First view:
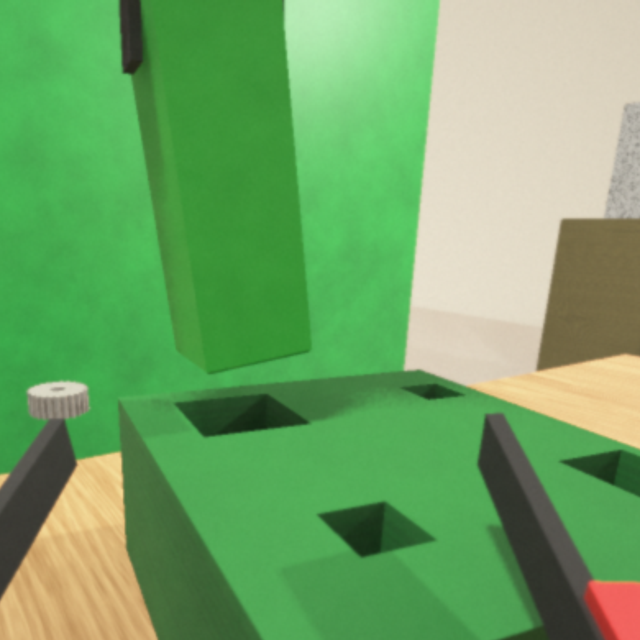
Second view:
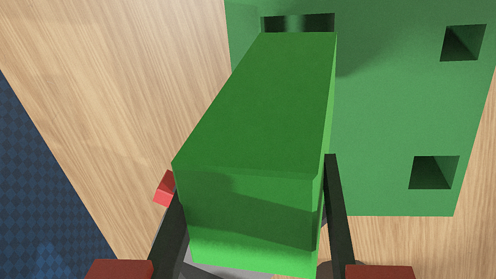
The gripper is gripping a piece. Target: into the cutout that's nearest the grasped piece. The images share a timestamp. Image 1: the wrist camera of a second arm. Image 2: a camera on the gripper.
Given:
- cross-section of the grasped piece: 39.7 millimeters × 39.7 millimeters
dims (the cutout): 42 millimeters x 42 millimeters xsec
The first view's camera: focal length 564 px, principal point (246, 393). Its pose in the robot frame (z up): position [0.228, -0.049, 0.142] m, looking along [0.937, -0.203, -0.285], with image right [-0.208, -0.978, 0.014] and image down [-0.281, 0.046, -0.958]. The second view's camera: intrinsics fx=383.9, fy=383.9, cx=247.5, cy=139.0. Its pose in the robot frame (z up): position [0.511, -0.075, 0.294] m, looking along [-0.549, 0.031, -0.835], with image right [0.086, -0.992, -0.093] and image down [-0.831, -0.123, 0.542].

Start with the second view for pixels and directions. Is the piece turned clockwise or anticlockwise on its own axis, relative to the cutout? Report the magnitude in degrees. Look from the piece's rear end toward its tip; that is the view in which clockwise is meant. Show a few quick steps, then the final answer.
Across its tip, its midline runs from (264, 67) to (333, 68)
Matched to the cutout, that would run from (264, 67) to (333, 68)
So it's rolled about 0°
So: 0 degrees
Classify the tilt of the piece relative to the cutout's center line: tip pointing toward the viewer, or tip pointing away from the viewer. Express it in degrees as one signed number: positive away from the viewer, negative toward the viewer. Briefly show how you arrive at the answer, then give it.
Tip at (298, 67)
50 mm back along its center line: (284, 110)
If it were straight, that would be at (299, 112)
The difference has a component of 1.9 px toward the viewer
At about 2.02 px/mm, that's 1.9 / 2.02 = 0.9 mm
Its rear end leans asin(0.9 / 50) = 1° that way, so its tip points away from the viewer
So: 1
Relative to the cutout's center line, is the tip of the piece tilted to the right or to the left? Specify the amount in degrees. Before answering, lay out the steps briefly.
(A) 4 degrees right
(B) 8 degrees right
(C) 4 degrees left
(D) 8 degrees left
Tip at (298, 67)
50 mm back along its center line: (284, 110)
If it were straight, that would be at (299, 112)
The difference has a component of 15.8 px to the left
At about 2.31 px/mm, that's 15.8 / 2.31 = 6.8 mm
Its rear end leans asin(6.8 / 50) = 8° that way, so its tip points to the right
So: B
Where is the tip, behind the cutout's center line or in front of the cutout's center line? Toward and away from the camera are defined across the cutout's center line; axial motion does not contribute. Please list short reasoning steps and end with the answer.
The second view: tip at (298, 67), cutout at (297, 50)
The first view: tip at (240, 353), cutout at (239, 412)
Let g be the gap along the axis, d the offset away from the second view's camera, and s the offset to the right in the second view
s ≈ 0.0 mm
In the second view it looks 9.2 mm out along the axis: 0.34 g + 0.94 d = 9.2
In the first view it looks 22.5 mm out along the axis: 0.95 g - 0.29 d + 0.12 s = 22.5
Solving: g = 24.0 mm, d = 1.1 mm
So: behind
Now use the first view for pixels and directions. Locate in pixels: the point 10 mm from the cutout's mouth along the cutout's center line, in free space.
(239, 388)
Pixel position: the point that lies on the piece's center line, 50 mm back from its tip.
(223, 214)
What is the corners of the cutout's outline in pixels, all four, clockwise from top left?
(172, 402), (266, 393), (312, 423), (203, 437)
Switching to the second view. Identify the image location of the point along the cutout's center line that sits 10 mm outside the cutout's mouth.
(297, 56)
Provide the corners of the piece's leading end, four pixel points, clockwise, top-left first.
(262, 34), (334, 33), (331, 99), (266, 97)
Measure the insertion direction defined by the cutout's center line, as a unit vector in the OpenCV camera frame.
[0.09, -0.54, 0.84]
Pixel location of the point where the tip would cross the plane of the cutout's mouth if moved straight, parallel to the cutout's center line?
(297, 52)
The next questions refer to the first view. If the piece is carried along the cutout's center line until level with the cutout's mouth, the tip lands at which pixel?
(240, 413)
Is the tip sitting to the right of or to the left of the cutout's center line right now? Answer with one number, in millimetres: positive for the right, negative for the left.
0.4
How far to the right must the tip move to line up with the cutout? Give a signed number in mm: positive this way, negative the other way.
-0.4
